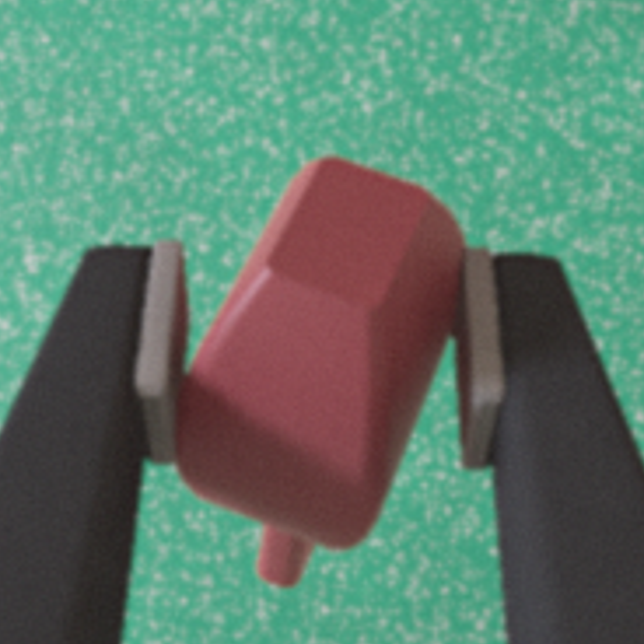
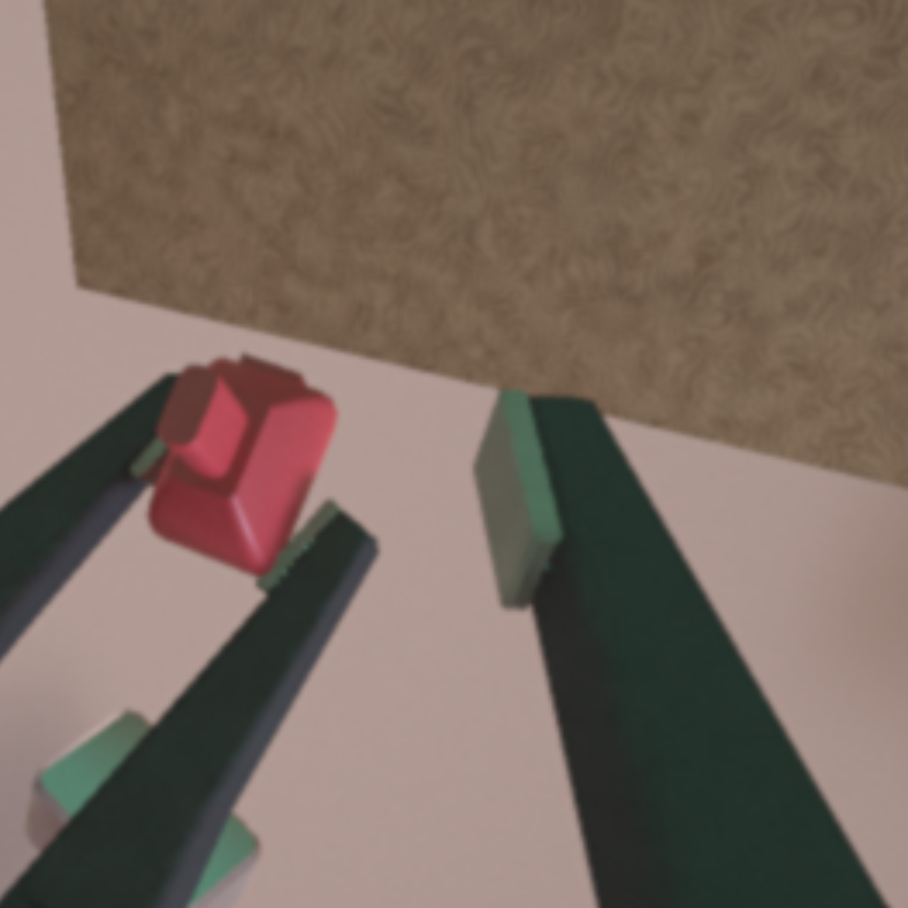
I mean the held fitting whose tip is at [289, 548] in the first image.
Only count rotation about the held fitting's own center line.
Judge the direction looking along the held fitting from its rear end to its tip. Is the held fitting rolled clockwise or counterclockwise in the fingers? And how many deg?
clockwise, 19.8°
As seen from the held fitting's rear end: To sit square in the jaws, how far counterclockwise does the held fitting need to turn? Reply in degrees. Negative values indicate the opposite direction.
19.8
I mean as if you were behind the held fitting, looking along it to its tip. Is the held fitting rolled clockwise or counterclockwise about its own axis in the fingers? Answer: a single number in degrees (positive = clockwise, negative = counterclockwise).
19.8
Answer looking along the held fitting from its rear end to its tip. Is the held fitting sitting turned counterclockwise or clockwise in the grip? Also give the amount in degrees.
clockwise, 19.8°
